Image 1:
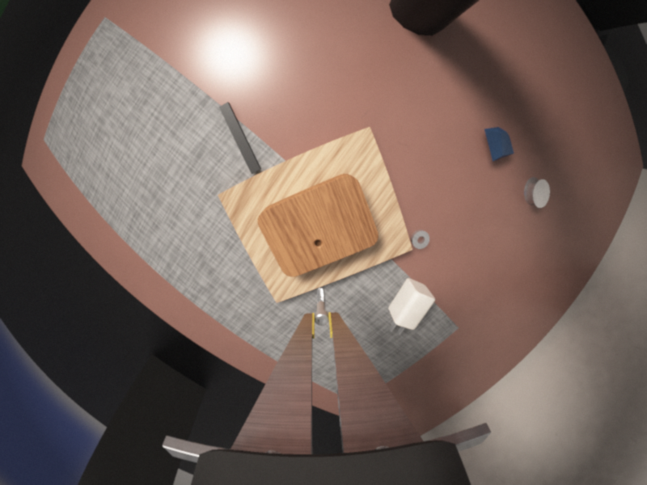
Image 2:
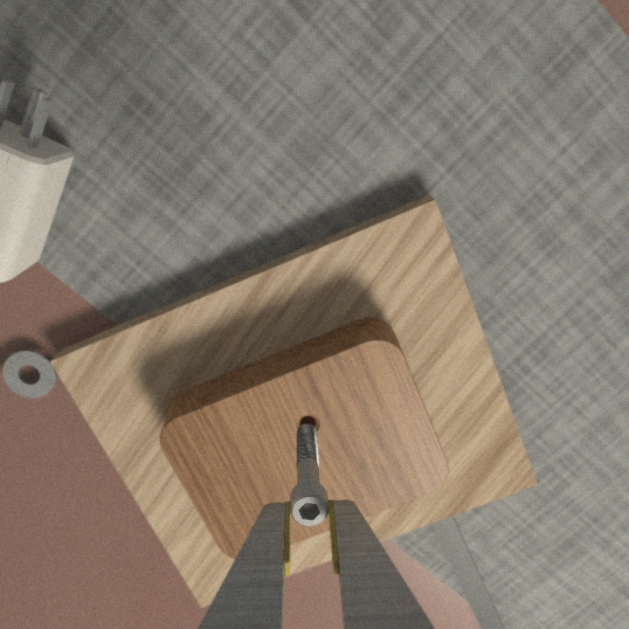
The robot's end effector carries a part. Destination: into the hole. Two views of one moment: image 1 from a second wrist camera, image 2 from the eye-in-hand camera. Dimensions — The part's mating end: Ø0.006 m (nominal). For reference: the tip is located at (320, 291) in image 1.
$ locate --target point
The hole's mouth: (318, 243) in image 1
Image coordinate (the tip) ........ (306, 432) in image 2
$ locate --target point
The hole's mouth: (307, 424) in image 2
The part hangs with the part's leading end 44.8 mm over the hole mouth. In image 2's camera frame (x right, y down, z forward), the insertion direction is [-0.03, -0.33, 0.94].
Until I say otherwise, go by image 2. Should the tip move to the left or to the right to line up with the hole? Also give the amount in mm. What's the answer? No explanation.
right, 0.5 mm
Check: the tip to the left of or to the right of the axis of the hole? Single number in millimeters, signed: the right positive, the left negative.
-0.5
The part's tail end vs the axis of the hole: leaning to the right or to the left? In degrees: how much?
0°
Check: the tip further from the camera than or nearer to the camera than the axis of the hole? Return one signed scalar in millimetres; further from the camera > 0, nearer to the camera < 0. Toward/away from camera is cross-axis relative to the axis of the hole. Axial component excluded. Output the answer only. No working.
-22.4
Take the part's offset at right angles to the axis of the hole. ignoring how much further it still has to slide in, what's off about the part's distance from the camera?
it's too close
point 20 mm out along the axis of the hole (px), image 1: (318, 252)
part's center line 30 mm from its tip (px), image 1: (321, 313)
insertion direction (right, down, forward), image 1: [-0.03, -0.34, 0.94]
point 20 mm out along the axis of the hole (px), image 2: (309, 453)
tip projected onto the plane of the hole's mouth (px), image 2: (304, 369)
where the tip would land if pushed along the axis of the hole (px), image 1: (319, 266)
